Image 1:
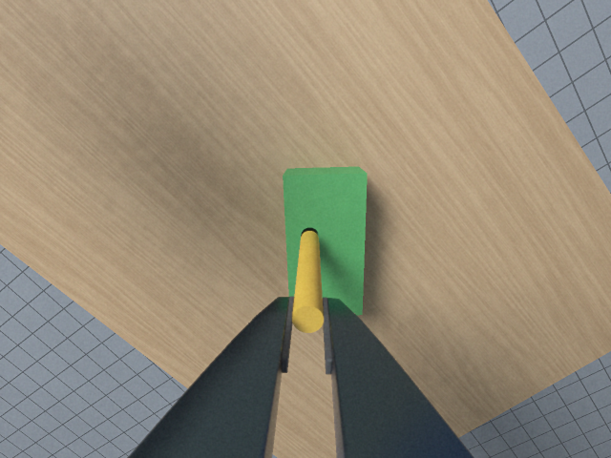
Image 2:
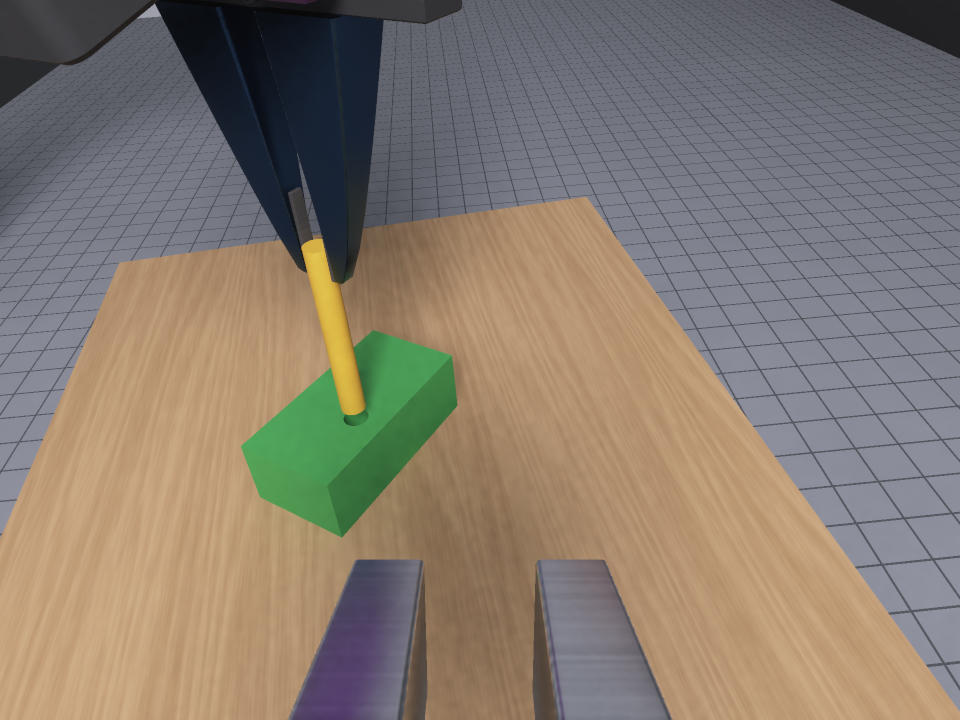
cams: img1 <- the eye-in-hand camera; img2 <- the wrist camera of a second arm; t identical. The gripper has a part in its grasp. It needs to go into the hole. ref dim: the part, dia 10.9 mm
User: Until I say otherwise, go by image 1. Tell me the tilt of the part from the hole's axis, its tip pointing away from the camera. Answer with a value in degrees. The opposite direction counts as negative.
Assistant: 0
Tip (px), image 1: (309, 239)
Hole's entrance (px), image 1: (309, 235)
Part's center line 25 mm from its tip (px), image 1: (309, 256)
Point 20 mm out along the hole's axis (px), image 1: (309, 247)
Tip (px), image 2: (353, 406)
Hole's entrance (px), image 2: (356, 417)
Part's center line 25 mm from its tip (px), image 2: (343, 362)
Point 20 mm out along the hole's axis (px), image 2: (348, 383)
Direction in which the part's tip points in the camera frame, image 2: [0.06, 0.78, 0.62]
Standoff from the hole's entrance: 0.6 cm
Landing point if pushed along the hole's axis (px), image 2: (355, 417)
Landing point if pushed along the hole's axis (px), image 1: (309, 235)
